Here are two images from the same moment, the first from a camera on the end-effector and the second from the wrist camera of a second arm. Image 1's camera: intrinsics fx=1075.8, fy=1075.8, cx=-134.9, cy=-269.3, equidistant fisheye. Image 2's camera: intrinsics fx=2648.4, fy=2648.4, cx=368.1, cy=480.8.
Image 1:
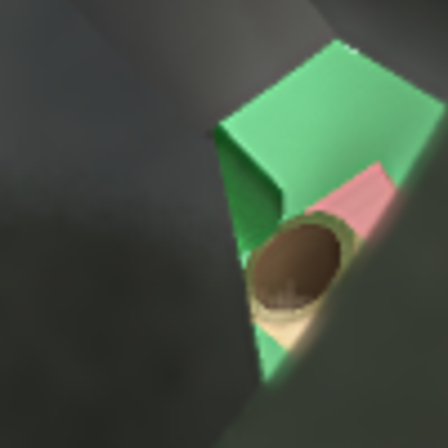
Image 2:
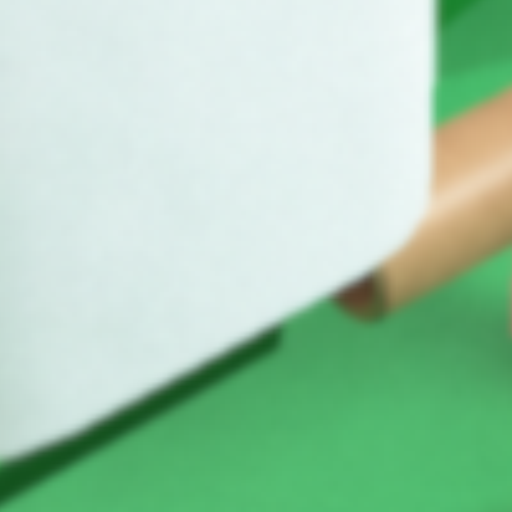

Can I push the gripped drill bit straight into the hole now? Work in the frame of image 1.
Yes. It's lined up and straight, so slide it straight in.
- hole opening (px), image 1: (296, 267)
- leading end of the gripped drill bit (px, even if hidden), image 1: (250, 220)
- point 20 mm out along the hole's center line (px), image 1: (213, 187)
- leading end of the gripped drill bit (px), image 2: (260, 308)
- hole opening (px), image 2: (340, 260)
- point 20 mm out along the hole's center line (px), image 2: (198, 338)
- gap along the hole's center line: 11.5 mm
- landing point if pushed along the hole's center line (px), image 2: (340, 263)
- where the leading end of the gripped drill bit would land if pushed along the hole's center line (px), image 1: (295, 264)
